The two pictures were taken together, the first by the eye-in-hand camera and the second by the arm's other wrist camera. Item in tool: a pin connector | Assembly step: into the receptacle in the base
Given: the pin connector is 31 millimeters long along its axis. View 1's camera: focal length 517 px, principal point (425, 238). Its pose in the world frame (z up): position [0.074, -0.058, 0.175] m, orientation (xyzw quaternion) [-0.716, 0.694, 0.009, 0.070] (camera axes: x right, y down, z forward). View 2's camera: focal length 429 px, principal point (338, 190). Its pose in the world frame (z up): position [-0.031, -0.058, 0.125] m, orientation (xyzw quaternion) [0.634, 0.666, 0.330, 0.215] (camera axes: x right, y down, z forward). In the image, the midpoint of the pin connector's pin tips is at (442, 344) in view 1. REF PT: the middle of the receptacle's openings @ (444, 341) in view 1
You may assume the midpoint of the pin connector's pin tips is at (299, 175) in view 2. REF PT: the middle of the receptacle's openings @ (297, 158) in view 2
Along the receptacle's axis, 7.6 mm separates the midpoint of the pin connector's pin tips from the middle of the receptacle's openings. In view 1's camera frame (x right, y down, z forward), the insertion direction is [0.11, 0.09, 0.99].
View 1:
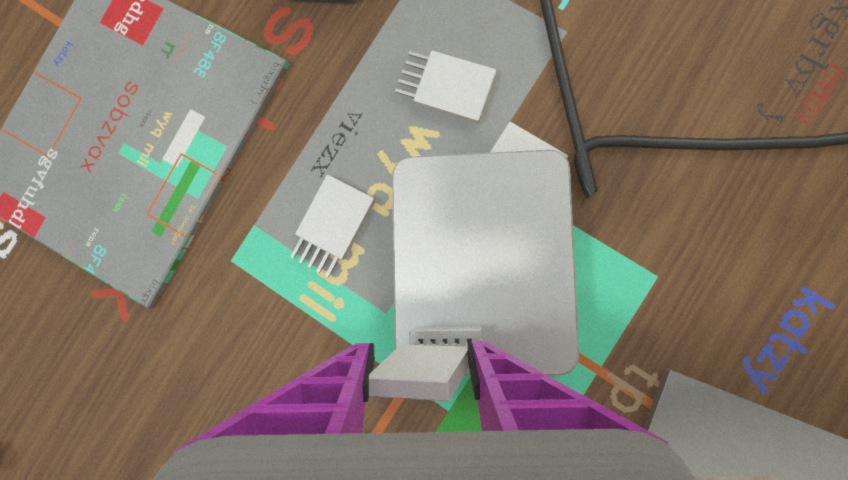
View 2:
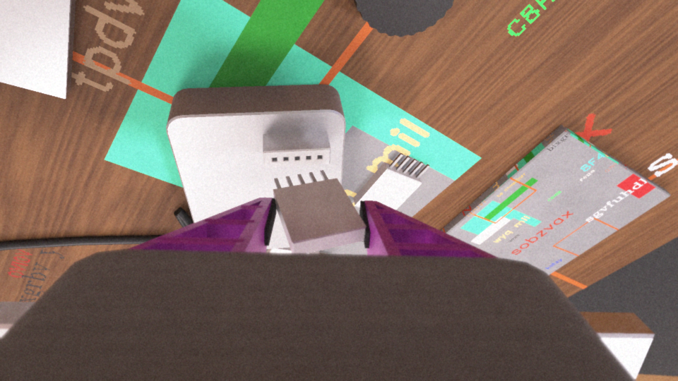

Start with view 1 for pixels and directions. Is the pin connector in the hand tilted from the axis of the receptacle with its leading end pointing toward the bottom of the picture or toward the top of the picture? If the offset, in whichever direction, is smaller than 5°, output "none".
Up
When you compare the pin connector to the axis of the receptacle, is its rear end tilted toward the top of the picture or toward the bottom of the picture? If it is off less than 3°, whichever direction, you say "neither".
Down
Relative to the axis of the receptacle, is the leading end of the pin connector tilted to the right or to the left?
Right
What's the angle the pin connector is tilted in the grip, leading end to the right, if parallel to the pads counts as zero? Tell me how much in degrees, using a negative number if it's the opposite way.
+17.1
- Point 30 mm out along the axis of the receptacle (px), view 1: (435, 355)
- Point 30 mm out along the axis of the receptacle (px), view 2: (304, 234)
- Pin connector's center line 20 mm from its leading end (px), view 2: (317, 214)
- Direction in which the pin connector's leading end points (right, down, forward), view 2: [-0.31, -0.54, 0.78]
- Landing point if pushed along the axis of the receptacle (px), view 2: (297, 158)
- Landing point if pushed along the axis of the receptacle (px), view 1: (444, 341)
